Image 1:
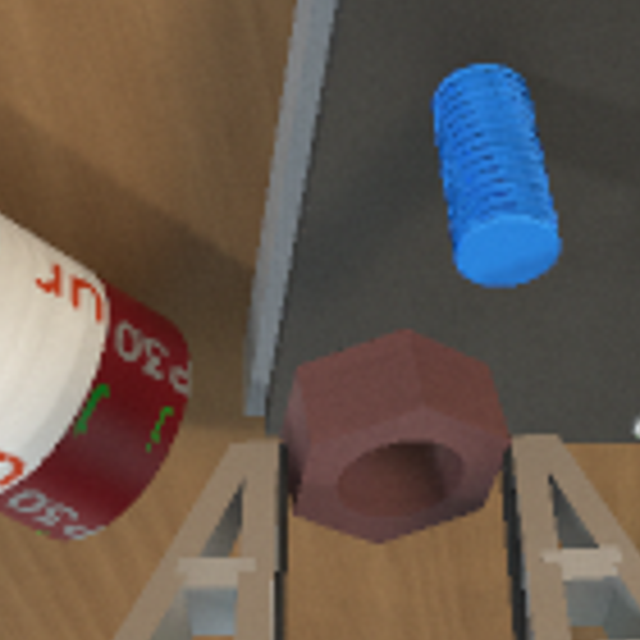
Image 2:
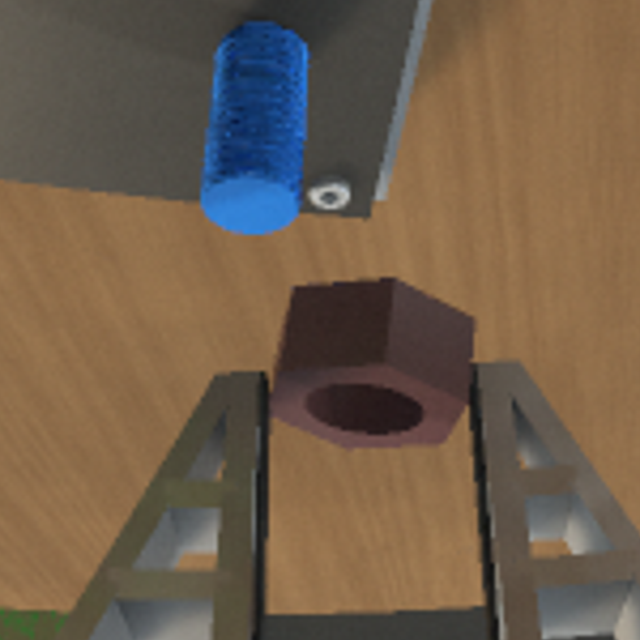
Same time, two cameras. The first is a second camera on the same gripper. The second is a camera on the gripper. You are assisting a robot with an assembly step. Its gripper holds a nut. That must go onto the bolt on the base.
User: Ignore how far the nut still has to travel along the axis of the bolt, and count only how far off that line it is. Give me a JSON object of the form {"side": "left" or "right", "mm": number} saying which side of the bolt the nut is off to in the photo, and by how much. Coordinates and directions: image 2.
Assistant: {"side": "right", "mm": 12.1}

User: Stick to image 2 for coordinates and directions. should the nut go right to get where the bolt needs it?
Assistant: no

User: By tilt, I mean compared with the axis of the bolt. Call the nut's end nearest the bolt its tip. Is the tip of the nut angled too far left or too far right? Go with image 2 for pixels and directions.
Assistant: Too far right

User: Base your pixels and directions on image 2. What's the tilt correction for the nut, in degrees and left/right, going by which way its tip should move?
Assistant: 5.7° left

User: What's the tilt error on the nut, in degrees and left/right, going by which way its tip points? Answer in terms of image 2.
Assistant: 5.7° right

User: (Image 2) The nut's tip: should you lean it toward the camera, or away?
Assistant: away

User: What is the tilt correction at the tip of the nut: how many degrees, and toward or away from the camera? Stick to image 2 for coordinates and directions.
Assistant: 4.2° away from the camera

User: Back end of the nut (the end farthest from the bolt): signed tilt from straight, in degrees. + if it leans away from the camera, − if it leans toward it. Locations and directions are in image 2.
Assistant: 4.2°

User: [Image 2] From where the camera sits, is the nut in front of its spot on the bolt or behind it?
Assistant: in front

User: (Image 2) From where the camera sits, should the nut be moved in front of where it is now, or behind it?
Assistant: behind
